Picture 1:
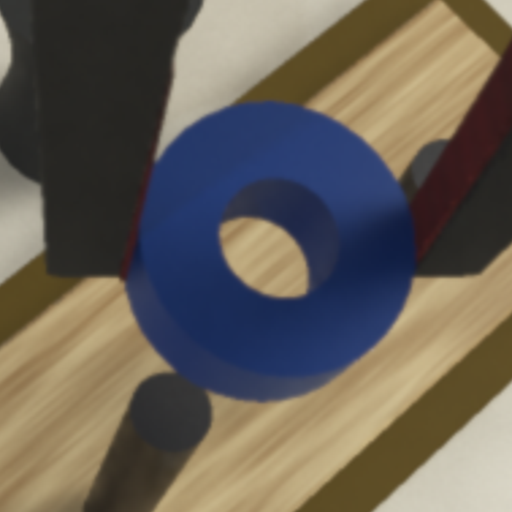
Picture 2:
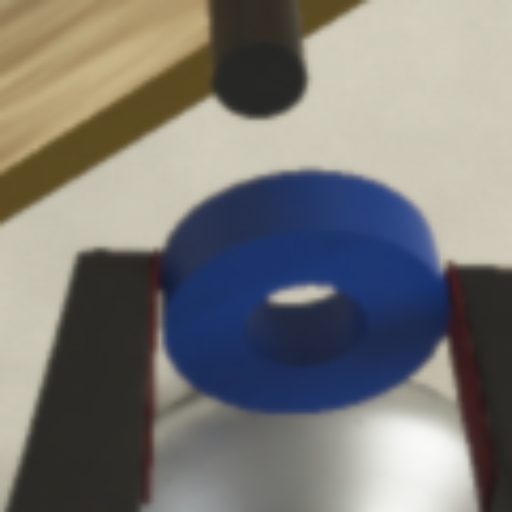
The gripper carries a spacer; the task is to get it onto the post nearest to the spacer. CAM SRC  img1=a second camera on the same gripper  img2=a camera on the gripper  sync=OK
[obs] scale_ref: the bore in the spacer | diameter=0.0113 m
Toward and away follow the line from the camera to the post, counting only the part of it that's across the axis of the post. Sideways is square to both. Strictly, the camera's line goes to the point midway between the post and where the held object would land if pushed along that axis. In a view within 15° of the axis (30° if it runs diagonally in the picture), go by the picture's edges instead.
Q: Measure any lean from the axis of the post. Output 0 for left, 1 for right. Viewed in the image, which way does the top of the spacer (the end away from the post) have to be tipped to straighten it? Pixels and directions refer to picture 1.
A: 0
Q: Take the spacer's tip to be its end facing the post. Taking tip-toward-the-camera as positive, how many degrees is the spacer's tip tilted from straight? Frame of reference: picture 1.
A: -3.0 degrees
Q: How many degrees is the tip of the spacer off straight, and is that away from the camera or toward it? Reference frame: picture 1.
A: 3.0°, away from the camera
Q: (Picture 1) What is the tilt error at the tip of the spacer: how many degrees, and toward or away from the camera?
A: 3.0° away from the camera
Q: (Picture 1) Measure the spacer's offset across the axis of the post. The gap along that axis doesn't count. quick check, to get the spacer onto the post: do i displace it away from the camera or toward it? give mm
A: toward the camera, 2.5 mm
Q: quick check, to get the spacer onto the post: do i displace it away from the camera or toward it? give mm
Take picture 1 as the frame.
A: toward the camera, 2.5 mm
